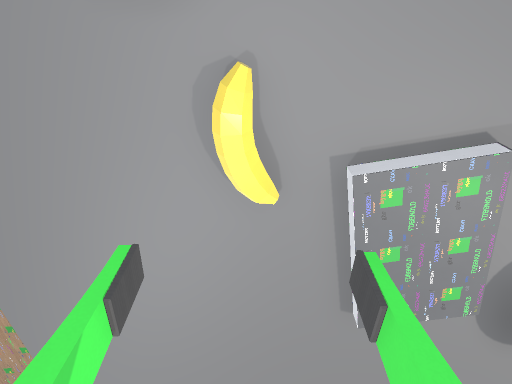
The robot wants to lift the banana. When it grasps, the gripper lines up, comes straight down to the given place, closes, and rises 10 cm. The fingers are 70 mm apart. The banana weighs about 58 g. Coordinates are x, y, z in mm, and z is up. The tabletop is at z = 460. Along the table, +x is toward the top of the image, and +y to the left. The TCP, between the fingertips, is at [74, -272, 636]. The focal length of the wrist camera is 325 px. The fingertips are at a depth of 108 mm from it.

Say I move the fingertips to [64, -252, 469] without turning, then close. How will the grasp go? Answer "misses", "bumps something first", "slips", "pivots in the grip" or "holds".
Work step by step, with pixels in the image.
Open fingertips: [183, 130] and [271, 133]
Their height above the table: 9 mm
Way in: clear.
The fingers overlap it by 19 mm from their tips.
Width at the pads: 33 mm
Once gripped, the pads press on it about 5° from head-on.
Weight: about 58 g
Center of mass: [241, 146], 14 mm horizontally from the middle of where it's gripped
The pads can hold that.
Answer: holds

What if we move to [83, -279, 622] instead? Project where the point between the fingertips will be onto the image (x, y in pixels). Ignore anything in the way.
[267, 216]

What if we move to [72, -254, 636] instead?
[194, 266]

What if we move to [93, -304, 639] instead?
[356, 220]

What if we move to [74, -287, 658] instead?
[302, 318]
